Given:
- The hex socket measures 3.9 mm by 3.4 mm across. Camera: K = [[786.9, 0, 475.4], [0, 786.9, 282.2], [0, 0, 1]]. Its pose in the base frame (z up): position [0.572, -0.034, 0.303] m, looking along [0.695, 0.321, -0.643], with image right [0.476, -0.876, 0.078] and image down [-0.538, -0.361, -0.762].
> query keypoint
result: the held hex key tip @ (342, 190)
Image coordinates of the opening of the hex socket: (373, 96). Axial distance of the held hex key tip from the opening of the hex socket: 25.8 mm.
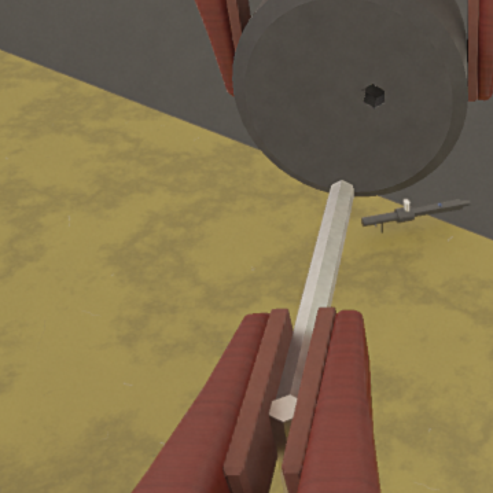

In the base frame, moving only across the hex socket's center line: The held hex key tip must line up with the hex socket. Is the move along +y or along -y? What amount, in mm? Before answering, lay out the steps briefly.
Move right ≈ 1.3 mm, along [0.47, -0.86, -0.21]
Move to the far side ≈ -2.4 mm, along [-0.15, 0.15, -0.98]
y: 1.3 × -0.86 + -2.4 × 0.15 = -1.5 mm
=> -y, 1.5 mm
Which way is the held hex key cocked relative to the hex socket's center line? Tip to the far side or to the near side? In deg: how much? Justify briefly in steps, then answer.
If it were straight, the held hex key would be seen about 31° from end-on
It's seen about 31° from end-on
Its tail end leans 31 - 31 = 0°
=> 0°
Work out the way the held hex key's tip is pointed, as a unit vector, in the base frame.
[0.87, 0.49, -0.06]
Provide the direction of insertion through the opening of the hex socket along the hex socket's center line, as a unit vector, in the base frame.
[0.87, 0.49, -0.06]
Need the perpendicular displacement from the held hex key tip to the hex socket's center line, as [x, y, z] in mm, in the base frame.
[1.0, -1.5, 2.1]
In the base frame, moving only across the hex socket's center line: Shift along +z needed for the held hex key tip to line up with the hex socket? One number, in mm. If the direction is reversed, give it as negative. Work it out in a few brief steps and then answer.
Move right ≈ 1.3 mm, along [0.47, -0.86, -0.21]
Move to the far side ≈ -2.4 mm, along [-0.15, 0.15, -0.98]
z: 1.3 × -0.21 + -2.4 × -0.98 = 2.1 mm
=> 2.1
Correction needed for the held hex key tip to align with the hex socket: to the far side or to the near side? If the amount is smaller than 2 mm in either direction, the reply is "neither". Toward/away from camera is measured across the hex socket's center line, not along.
Near side
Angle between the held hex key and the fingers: 0°
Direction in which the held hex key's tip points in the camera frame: [-0.02, -0.60, 0.80]
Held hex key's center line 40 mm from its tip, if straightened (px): (291, 410)
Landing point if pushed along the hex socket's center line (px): (362, 108)
